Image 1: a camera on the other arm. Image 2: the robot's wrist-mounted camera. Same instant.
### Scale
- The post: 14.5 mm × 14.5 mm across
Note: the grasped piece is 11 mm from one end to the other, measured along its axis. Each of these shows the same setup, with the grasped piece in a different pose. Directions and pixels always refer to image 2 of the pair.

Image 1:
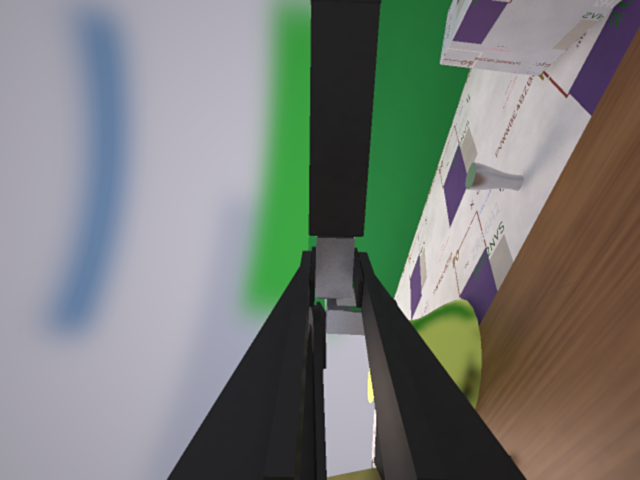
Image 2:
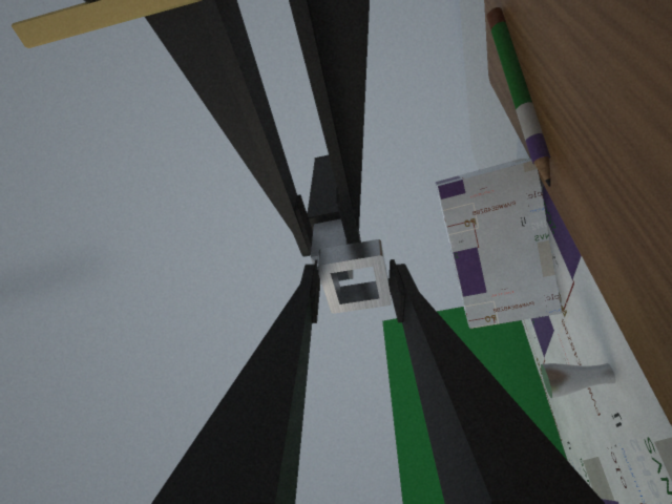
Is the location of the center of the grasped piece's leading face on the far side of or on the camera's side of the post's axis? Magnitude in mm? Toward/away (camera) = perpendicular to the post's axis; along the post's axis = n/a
2.1 mm to the camera's side
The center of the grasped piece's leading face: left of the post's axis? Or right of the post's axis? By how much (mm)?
9.1 mm right
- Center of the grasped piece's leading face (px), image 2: [355, 268]

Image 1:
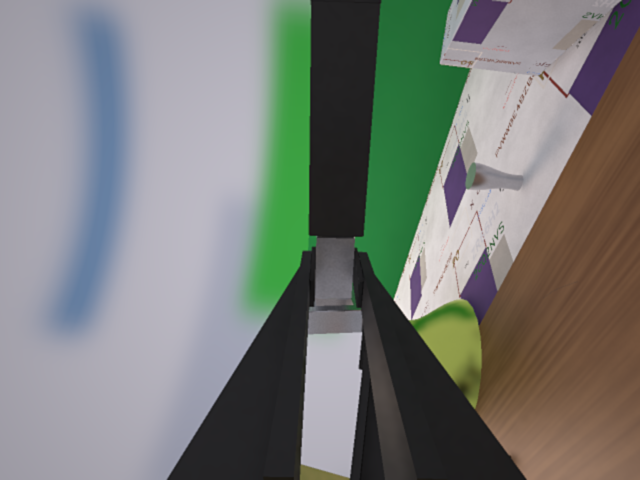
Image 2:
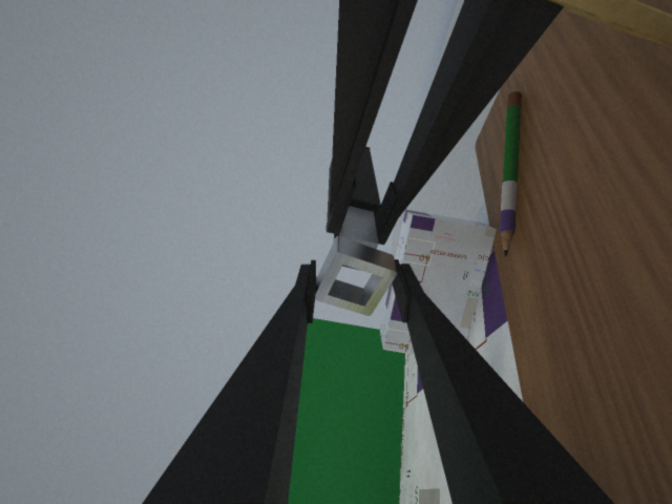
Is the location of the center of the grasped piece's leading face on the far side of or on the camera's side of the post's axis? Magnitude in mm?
3.0 mm to the far side
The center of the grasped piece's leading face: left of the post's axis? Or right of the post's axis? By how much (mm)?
1.0 mm left
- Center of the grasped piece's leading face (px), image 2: [353, 268]

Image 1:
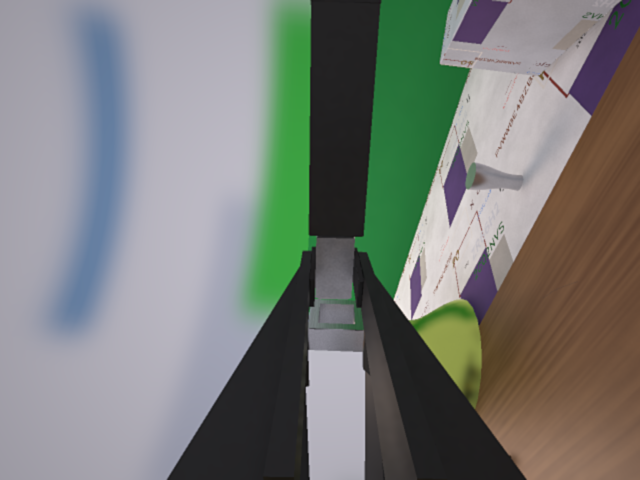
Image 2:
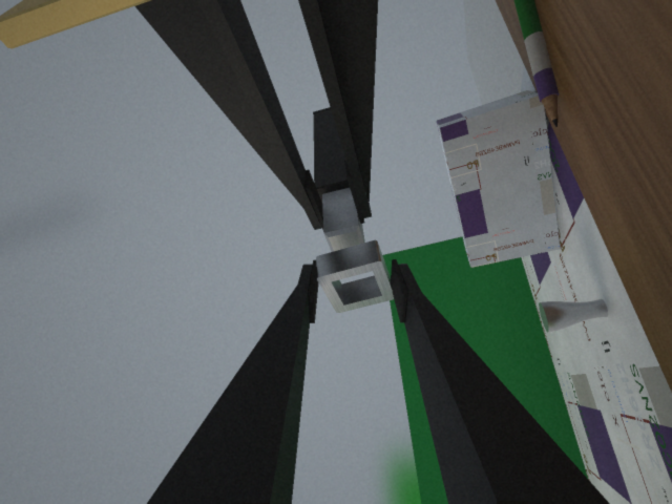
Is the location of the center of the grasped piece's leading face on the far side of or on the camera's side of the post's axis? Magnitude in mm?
1.7 mm to the far side
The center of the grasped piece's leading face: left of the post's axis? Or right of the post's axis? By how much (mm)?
2.5 mm right
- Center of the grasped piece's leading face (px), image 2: [354, 267]

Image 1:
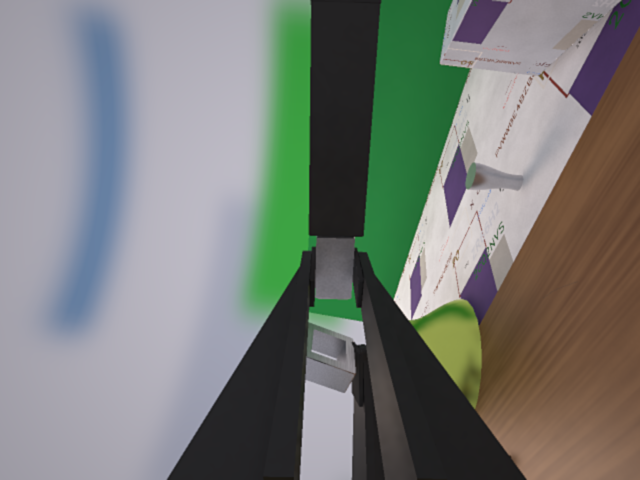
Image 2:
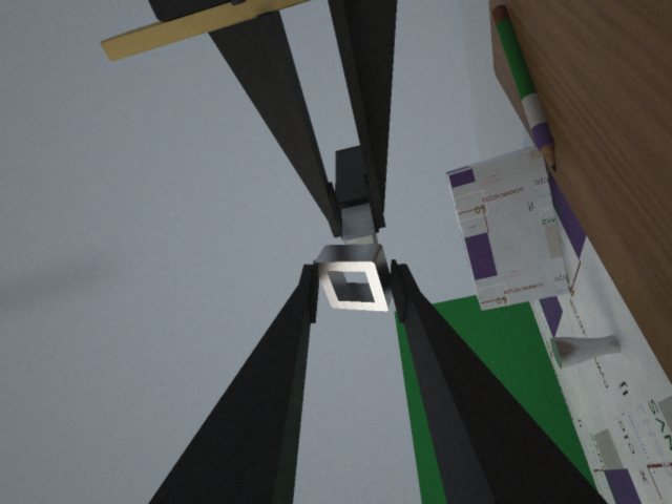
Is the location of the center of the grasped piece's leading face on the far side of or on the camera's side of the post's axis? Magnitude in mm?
6.3 mm to the camera's side
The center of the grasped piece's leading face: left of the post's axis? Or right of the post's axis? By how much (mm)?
1.6 mm left
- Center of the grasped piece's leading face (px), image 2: [359, 268]
